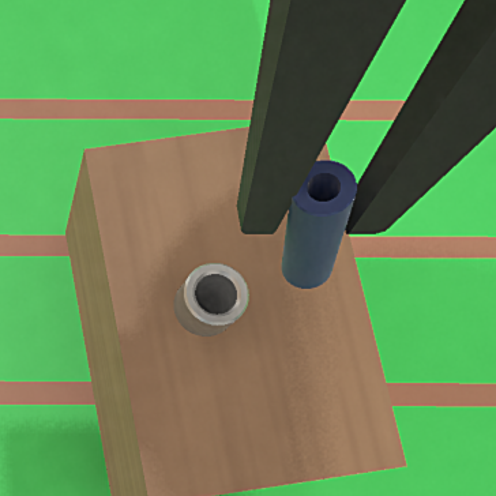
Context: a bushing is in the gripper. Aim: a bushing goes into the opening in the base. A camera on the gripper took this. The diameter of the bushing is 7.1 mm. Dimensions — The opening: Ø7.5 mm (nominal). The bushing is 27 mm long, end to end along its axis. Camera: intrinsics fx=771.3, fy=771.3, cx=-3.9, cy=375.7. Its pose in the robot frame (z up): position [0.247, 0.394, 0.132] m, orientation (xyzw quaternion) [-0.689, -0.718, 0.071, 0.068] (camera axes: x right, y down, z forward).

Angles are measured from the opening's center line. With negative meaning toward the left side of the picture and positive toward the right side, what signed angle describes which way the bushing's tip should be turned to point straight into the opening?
-17.4°

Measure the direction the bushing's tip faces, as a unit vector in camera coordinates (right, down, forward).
[0.30, 0.21, 0.93]

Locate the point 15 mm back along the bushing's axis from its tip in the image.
[315, 226]

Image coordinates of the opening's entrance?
[217, 293]

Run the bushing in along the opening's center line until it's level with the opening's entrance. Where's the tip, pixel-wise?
[257, 307]

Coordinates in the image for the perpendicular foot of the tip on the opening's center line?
[258, 248]

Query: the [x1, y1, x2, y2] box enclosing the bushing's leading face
[281, 243, 332, 288]

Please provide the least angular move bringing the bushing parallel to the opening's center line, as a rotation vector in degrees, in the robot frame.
[-17, 1, 0]

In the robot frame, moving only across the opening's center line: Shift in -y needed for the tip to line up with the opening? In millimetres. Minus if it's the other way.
7.2

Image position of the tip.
[306, 266]

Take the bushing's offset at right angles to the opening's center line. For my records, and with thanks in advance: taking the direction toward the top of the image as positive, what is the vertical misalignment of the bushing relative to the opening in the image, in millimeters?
-2.7 mm

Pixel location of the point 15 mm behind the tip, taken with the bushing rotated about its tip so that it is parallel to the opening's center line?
[352, 227]

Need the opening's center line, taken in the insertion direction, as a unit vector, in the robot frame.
[0.00, 0.00, -1.00]

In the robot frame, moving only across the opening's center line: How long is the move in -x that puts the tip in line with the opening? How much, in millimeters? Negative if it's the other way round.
2.4

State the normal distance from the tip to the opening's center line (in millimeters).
7.5
